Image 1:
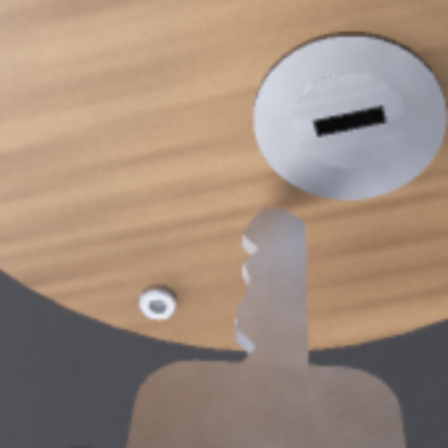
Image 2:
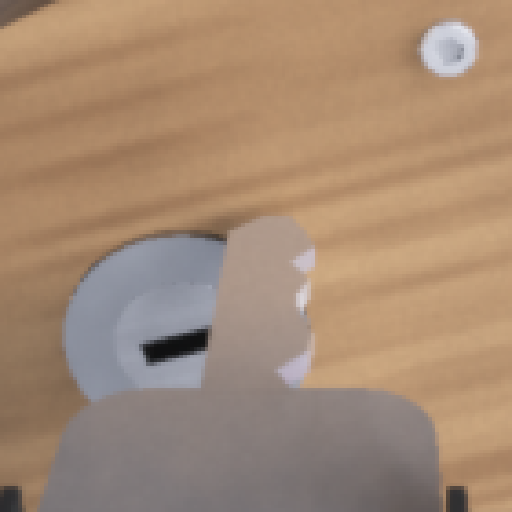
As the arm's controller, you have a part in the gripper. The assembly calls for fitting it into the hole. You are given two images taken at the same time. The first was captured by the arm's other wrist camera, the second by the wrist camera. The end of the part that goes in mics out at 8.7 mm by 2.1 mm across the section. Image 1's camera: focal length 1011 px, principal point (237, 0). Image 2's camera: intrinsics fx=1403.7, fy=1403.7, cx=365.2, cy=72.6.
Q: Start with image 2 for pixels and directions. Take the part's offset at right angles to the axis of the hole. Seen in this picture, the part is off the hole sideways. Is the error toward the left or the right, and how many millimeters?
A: Toward the right, 6.9 mm
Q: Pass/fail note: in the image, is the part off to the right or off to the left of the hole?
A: Off to the right
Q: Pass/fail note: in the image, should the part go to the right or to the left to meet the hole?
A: To the left
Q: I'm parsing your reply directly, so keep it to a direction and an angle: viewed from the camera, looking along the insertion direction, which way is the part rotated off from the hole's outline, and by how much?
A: clockwise 16.3°
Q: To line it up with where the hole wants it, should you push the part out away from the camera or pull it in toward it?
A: Push out
